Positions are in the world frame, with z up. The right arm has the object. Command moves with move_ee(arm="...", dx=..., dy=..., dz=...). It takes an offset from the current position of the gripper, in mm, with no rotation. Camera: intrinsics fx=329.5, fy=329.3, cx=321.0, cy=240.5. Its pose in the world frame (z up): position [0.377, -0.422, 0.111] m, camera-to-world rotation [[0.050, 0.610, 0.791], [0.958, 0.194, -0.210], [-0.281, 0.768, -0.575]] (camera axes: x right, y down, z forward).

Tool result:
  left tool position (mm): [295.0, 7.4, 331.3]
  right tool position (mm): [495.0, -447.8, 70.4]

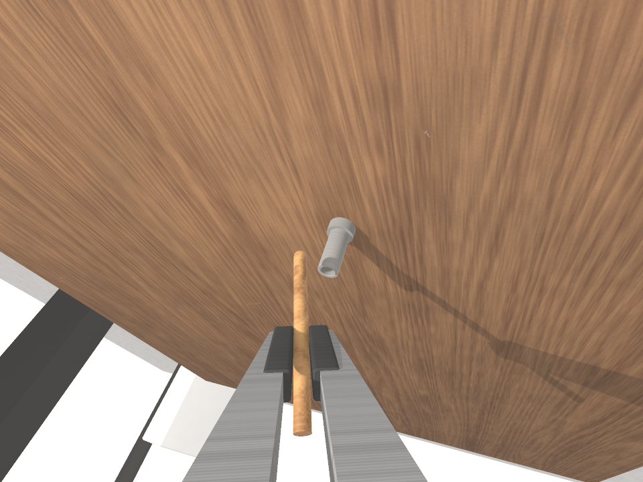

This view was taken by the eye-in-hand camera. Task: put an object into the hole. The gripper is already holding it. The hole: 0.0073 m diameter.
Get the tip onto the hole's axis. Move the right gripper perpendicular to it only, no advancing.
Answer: move_ee(arm="right", dx=16.0, dy=11.6, dz=0.0)

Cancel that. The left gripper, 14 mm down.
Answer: move_ee(arm="left", dx=0.0, dy=0.0, dz=-14.0)
